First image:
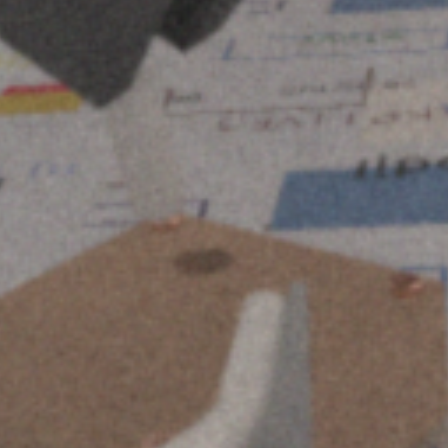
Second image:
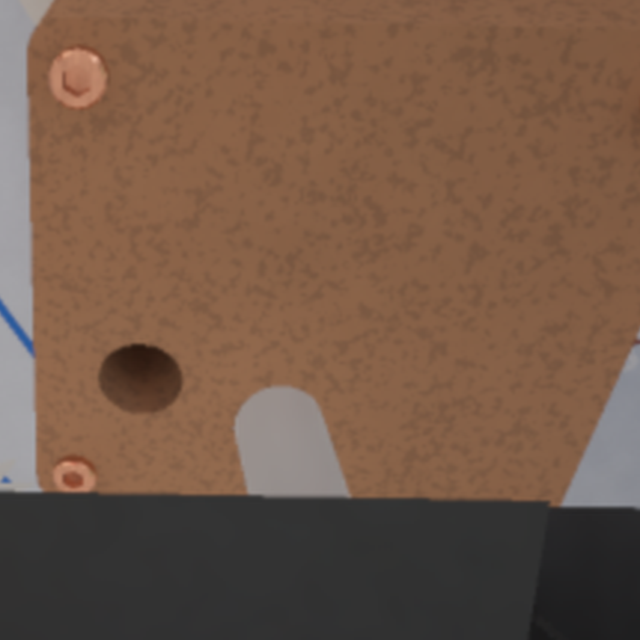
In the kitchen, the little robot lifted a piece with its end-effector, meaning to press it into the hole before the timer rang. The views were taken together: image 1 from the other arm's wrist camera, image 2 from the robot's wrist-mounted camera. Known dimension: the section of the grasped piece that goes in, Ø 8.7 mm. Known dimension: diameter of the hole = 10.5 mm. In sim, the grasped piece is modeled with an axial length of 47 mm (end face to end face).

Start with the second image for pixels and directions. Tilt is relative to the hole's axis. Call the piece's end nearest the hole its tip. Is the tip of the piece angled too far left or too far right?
Too far left
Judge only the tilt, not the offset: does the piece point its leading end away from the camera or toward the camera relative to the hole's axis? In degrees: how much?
away, 3°
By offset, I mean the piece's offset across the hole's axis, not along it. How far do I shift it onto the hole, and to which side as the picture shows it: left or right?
15 mm to the left
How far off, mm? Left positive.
-15 mm
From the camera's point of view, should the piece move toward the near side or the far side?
Toward the far side.
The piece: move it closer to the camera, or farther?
Farther
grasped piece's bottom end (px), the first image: (160, 206)
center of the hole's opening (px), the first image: (203, 261)
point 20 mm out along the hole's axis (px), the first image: (185, 148)
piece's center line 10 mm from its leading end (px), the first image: (144, 147)
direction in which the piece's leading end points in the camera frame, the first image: [0.12, 0.75, 0.65]
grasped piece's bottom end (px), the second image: (276, 418)
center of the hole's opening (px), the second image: (140, 379)
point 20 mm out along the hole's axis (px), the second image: (119, 481)
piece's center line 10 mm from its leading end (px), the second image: (292, 477)
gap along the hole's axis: 18 mm
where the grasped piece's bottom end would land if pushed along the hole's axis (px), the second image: (278, 328)
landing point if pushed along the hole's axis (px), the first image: (177, 311)
